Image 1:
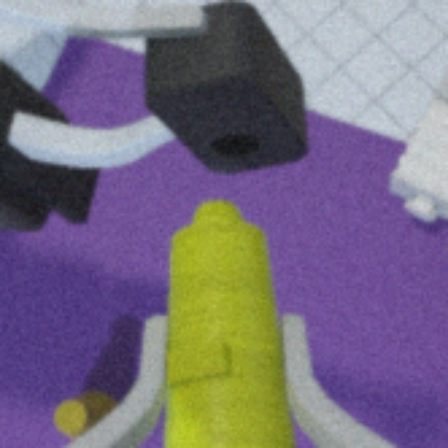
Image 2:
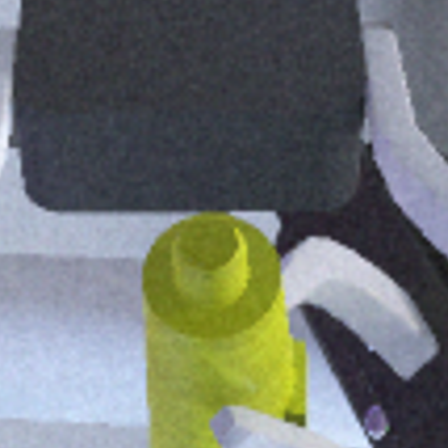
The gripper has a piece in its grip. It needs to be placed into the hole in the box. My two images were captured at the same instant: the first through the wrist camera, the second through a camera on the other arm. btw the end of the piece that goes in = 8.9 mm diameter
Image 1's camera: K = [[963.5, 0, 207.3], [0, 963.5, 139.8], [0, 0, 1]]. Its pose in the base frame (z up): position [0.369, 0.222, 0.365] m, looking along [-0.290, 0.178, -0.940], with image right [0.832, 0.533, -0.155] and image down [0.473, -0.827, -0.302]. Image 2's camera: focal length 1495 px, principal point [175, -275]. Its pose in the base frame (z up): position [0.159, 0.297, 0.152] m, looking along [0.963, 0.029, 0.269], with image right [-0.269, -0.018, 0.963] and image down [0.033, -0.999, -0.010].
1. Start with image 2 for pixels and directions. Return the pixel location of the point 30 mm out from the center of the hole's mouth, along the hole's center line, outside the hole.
[141, 310]
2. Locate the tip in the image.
[208, 243]
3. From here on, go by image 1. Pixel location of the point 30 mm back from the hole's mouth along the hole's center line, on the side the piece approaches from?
[241, 298]
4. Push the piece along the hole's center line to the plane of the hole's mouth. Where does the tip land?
[214, 129]
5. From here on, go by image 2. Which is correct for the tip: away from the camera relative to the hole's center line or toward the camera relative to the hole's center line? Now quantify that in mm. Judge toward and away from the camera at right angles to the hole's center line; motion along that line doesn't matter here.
toward, 1.1 mm
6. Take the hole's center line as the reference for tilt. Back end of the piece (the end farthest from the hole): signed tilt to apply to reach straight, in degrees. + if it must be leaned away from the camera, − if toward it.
-2.8°
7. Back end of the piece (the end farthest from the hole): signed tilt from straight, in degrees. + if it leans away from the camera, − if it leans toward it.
2.8°
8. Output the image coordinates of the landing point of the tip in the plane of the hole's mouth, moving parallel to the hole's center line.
[208, 152]
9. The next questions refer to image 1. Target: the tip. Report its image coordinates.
[216, 209]
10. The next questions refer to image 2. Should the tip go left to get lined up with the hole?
yes
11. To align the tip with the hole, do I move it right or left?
left
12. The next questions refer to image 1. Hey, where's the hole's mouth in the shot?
[235, 146]
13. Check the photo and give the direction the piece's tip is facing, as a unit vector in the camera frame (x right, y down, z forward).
[-0.05, -0.86, 0.52]
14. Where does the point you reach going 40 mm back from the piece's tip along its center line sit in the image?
[229, 439]
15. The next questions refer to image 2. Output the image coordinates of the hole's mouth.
[134, 145]
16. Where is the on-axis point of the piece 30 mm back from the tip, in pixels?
[221, 381]
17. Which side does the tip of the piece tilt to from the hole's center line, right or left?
left
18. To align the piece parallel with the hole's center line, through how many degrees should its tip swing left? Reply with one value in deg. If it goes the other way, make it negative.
-3.3
